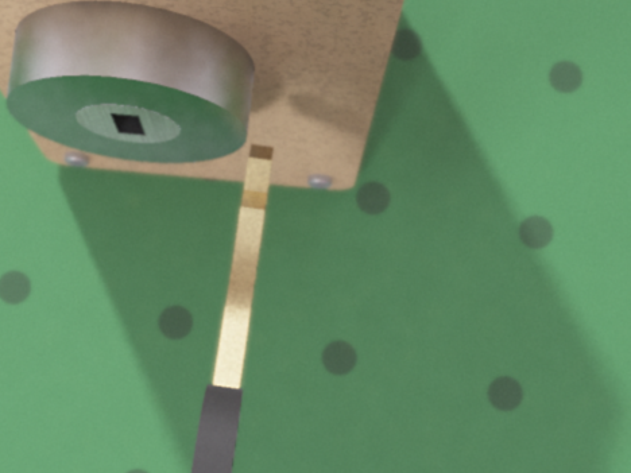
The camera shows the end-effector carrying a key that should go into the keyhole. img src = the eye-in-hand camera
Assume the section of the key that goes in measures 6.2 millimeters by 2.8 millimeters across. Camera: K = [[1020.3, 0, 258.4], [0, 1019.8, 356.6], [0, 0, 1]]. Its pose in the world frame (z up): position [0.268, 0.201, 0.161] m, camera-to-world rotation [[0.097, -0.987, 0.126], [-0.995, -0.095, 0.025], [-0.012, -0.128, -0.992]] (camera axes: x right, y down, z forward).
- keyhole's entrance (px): (128, 124)
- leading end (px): (262, 149)
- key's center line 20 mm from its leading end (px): (239, 302)
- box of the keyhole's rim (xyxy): [109, 112, 146, 135]
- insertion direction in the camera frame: [0.10, -0.99, 0.13]
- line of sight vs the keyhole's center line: 71 degrees
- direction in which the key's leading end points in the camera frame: [0.13, -0.94, 0.32]
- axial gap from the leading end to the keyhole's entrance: 0.0 cm
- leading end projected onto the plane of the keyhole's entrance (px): (262, 146)
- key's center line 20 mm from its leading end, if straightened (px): (245, 312)
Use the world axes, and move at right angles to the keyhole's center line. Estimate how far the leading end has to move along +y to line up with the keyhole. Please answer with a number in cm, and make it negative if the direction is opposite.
1.6
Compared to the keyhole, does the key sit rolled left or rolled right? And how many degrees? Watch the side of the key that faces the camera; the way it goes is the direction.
2 degrees right
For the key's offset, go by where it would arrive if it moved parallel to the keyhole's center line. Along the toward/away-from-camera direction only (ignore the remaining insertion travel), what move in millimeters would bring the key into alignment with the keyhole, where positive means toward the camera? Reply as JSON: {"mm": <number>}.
{"mm": 2}
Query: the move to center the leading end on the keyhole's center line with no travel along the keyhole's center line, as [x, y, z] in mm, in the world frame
[0.0, 15.8, 3.4]
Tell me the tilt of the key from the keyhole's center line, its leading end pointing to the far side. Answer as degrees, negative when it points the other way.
11
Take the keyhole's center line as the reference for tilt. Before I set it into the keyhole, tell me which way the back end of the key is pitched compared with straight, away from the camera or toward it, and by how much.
Toward the camera by 11°
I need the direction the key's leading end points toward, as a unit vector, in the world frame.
[0.98, -0.03, -0.19]
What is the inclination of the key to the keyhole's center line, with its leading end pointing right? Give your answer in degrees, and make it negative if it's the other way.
3
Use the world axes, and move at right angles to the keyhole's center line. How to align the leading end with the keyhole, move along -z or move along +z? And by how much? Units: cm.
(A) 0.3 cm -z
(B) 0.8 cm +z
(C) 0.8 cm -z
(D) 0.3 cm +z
D
